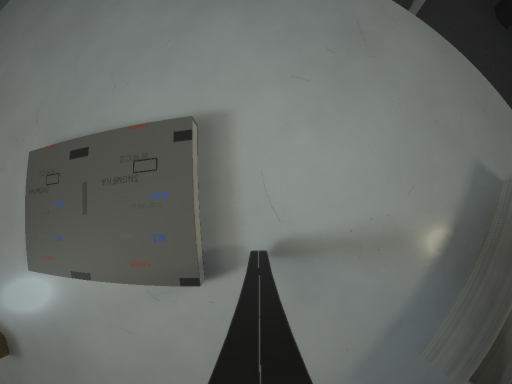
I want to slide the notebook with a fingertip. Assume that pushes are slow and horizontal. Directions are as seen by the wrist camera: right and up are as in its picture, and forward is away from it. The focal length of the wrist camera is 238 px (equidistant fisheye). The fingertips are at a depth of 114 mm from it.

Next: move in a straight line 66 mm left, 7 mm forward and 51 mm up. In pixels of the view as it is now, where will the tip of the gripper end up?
(139, 156)

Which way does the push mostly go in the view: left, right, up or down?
left

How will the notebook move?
It slides, and turns counterclockwise by about 20° (seen from above).
